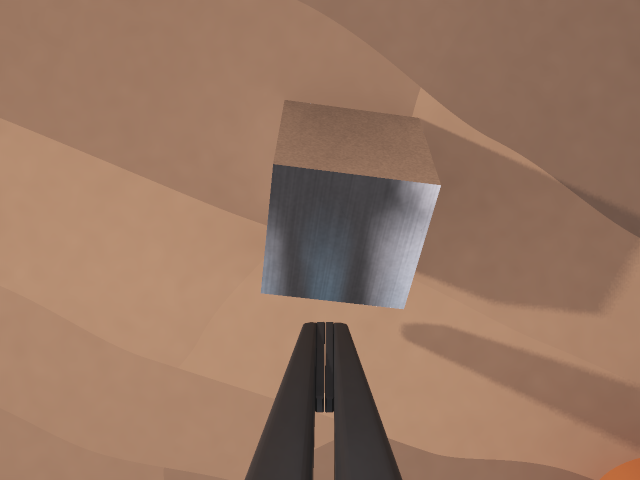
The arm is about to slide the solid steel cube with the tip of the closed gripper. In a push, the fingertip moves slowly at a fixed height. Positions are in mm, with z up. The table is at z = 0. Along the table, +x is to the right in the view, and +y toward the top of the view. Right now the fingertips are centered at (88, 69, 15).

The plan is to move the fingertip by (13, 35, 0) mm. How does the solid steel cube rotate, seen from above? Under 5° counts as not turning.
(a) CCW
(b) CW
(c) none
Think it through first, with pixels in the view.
The push goes from (325, 328) to (377, 229).
In the view, it goes mostly up.
The center of mass is at (342, 202).
The push's line passes right of the center of mass.
Pushing up, right of the center of mass, turns it counterclockwise.
Answer: a
